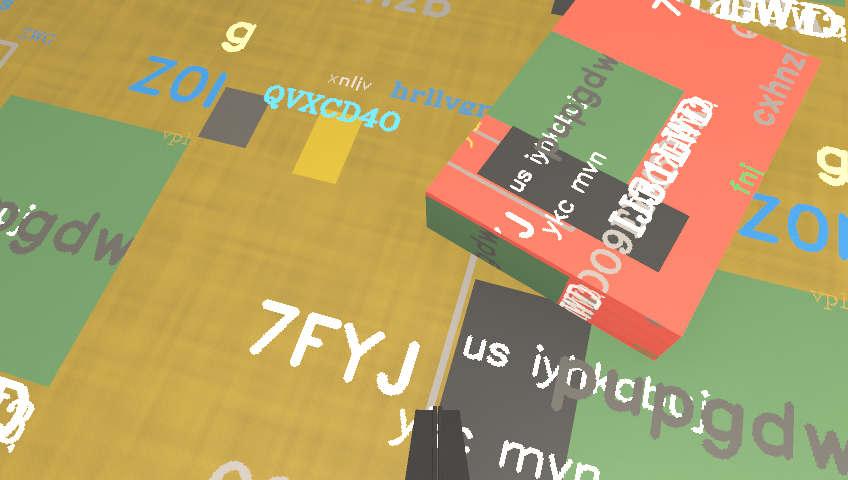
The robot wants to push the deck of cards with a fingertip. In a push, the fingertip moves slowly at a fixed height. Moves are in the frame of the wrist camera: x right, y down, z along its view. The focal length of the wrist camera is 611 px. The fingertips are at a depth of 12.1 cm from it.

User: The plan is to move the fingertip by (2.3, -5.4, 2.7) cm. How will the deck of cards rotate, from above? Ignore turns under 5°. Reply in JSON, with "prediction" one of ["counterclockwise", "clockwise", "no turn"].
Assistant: {"prediction": "clockwise"}

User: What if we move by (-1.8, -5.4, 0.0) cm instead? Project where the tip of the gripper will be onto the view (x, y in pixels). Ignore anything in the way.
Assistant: (345, 153)

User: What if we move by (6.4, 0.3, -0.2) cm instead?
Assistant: (767, 443)
